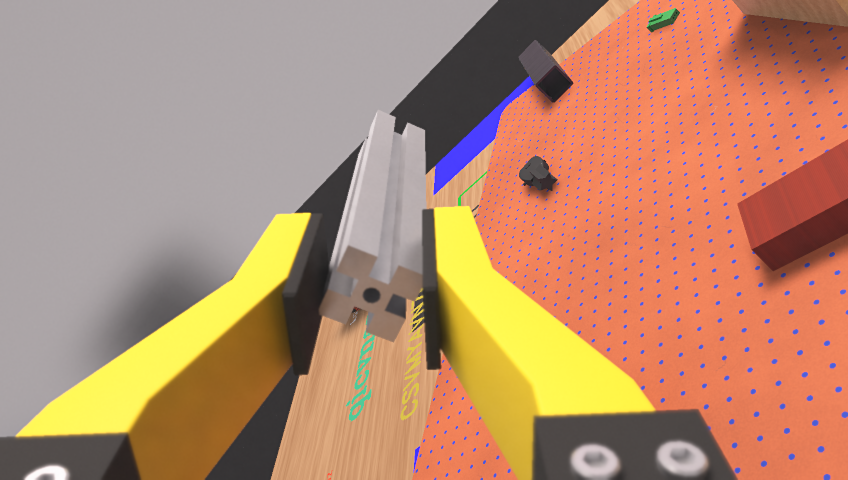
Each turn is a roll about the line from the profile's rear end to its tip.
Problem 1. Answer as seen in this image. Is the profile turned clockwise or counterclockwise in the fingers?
clockwise
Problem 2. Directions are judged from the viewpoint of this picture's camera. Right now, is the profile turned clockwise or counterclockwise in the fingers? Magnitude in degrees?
26.9° clockwise
